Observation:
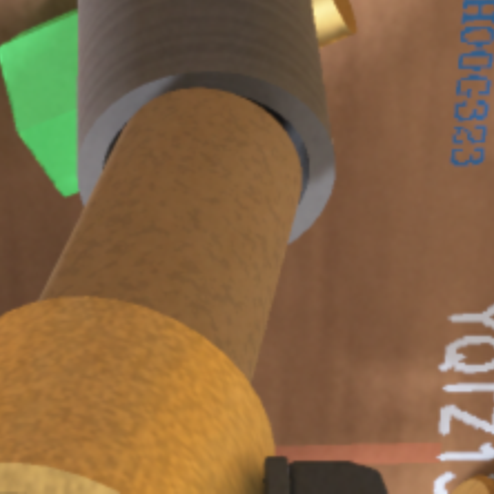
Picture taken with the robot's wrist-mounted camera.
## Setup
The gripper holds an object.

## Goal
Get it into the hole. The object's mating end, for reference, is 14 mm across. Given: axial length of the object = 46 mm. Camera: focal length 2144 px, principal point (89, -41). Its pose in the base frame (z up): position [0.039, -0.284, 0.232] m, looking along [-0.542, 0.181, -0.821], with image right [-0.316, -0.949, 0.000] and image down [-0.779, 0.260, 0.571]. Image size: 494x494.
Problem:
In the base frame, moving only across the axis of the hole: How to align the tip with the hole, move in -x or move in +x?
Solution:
-x

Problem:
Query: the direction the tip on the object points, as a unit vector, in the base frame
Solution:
[-0.22, -0.18, -0.96]

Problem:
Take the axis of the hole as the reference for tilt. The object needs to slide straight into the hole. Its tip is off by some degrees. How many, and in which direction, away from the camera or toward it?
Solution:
10 degrees, away from the camera.

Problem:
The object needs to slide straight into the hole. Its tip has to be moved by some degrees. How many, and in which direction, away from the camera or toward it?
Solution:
10 degrees, toward the camera.

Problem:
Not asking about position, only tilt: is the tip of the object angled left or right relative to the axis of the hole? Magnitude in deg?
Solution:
right, 13 deg

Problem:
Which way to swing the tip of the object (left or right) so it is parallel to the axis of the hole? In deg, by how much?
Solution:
left, 13 deg

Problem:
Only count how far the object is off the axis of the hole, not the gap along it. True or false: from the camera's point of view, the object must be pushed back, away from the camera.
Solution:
True

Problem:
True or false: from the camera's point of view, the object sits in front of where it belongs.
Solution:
True

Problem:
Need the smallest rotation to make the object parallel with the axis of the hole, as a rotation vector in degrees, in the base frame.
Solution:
[11, -13, 0]
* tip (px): (208, 171)
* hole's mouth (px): (206, 173)
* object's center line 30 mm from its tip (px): (107, 438)
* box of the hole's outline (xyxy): [102, 92, 309, 250]
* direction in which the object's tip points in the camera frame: [0.24, -0.43, 0.87]
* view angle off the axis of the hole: 41 deg
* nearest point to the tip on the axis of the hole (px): (207, 192)
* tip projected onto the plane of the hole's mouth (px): (207, 152)
